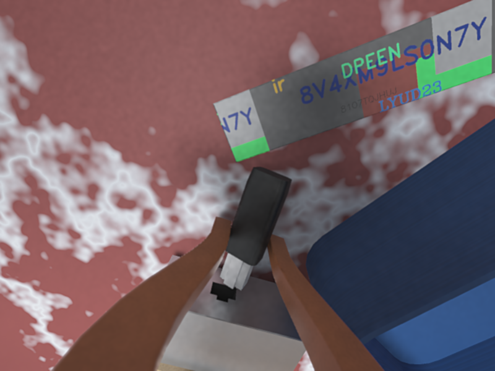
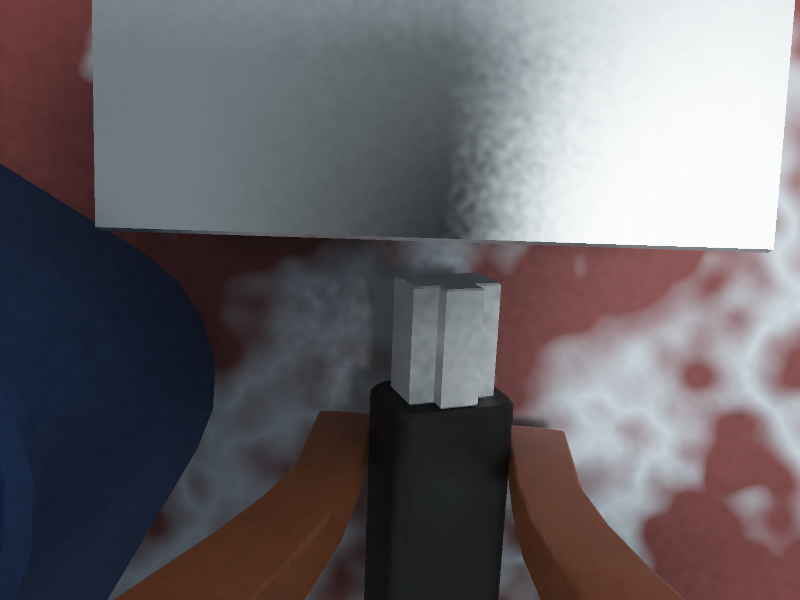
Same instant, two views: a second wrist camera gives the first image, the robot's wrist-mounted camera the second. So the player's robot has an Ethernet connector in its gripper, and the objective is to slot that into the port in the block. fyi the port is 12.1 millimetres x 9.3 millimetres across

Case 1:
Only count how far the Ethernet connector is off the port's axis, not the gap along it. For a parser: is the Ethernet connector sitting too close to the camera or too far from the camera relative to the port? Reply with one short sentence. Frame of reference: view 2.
It is too far from the camera.

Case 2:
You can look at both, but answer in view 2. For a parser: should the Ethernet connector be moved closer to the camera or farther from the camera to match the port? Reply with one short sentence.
It should be moved closer to the camera.

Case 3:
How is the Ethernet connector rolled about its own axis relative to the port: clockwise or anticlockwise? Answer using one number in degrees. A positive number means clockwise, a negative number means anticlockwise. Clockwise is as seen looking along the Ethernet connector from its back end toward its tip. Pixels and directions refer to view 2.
+25

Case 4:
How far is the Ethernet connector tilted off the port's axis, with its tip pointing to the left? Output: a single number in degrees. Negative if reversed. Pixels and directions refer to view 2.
-1

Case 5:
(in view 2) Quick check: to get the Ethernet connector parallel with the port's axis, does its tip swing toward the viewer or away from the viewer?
Away

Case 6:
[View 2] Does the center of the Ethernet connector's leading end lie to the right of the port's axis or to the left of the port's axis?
Left
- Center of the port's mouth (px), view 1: (223, 290)
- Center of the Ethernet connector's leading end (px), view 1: (233, 280)
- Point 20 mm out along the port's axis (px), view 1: (235, 257)
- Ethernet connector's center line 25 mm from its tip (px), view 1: (250, 234)
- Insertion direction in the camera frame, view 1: [-0.30, 0.89, 0.35]
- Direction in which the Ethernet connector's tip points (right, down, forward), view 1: [-0.32, 0.92, 0.23]
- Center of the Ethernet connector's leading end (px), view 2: (447, 279)
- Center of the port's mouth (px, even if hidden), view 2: (473, 238)
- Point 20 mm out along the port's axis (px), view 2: (466, 400)
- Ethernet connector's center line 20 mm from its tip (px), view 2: (439, 428)
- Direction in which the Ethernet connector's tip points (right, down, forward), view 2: [0.04, -0.97, -0.24]
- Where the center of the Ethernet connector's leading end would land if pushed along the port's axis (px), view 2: (449, 237)
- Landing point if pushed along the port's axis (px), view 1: (230, 288)
